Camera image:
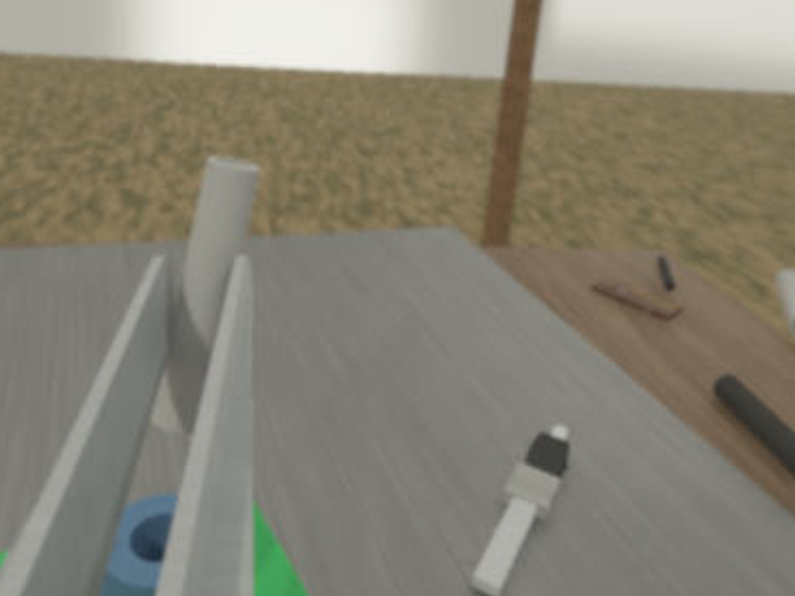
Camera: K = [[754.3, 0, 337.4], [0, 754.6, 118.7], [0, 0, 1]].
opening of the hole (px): (162, 537)
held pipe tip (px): (178, 420)
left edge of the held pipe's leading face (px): (151, 417)
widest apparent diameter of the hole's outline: 65 px
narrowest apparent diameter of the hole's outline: 48 px
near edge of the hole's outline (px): (161, 562)
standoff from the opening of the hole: 3.0 cm
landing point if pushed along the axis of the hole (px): (174, 538)
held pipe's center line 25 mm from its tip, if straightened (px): (181, 315)

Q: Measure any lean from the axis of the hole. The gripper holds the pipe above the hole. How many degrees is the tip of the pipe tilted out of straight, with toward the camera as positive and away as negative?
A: +9°

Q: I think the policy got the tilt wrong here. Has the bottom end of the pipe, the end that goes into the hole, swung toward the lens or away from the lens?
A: toward

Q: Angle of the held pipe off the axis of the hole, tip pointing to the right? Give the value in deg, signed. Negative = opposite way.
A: -10

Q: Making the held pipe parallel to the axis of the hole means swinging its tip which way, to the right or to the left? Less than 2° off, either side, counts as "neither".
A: right

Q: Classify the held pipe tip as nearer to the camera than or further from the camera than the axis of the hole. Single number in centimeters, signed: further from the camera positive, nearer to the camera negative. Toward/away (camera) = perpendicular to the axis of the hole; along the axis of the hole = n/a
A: -0.1

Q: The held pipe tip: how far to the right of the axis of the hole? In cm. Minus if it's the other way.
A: +0.3
